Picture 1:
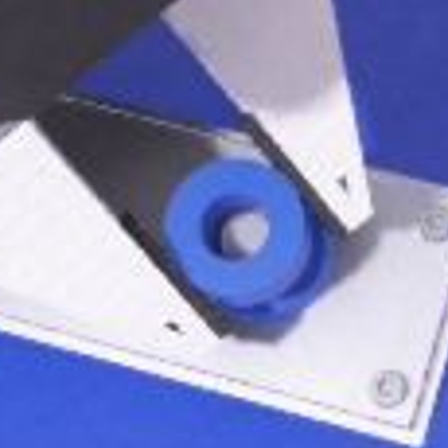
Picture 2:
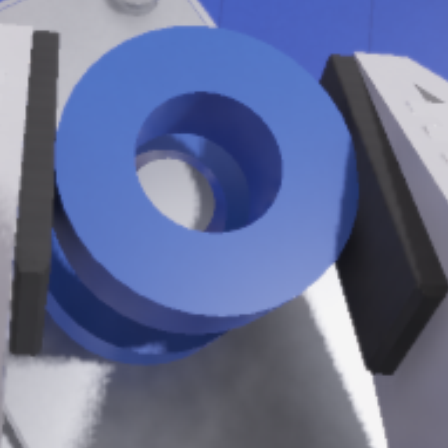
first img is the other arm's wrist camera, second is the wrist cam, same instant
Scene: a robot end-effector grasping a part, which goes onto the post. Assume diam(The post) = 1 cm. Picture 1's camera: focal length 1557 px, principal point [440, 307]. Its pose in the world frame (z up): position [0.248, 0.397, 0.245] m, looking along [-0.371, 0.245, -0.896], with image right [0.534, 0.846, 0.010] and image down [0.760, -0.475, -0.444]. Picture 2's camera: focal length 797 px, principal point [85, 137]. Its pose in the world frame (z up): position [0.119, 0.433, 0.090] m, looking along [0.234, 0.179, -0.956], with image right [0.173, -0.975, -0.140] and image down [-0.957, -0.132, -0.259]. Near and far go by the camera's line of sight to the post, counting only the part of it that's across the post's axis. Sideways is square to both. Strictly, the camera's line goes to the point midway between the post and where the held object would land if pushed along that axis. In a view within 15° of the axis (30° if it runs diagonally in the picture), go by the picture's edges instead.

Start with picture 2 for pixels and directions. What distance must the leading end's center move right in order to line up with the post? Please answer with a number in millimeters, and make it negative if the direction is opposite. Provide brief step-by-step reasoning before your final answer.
Leading end at [184, 195], post at [170, 199]
Gap along the axis ≈ 1.2 mm
Pushed straight on, it lands at [181, 199]
Its miss has a component of 9.2 px right
Scale that way ≈ 12.38 px/mm
Offset = 9.2 / 12.38 = 0.7 mm
Answer: -0.7

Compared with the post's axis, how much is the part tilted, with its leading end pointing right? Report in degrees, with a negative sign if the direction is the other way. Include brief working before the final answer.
Leading end at [184, 195]
10 mm back along its center line: [217, 148]
If it were straight, that would be at [214, 147]
The difference has a component of 2.6 px right
At about 14.71 px/mm, that's 2.6 / 14.71 = 0.2 mm
Its tail end leans asin(0.2 / 10) = 1° that way, so its leading end points left
Answer: -1

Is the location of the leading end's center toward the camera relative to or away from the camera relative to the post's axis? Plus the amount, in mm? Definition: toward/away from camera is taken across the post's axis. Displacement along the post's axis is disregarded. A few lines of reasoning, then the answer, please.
Picture 2: leading end at [184, 195], post at [170, 199]
Picture 1: leading end at [244, 238], post at [249, 236]
Let g be the gap along the axis, d the offset away from picture 2's camera, and s the offset to the right in picture 2
s ≈ 0.7 mm
In picture 2 it looks 0.9 mm out along the axis: 0.37 g + 0.93 d - 0.01 s = 0.9
In picture 1 it looks 0.2 mm out along the axis: 0.31 g - 0.86 d + 0.42 s = 0.2
Solving: g = 1.1 mm, d = 0.5 mm
Answer: Away, 0.5 mm
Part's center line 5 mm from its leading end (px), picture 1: [238, 231]
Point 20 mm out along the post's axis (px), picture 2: [235, 91]
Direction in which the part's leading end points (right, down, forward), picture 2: [-0.11, 0.39, 0.92]
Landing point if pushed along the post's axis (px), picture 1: [245, 240]
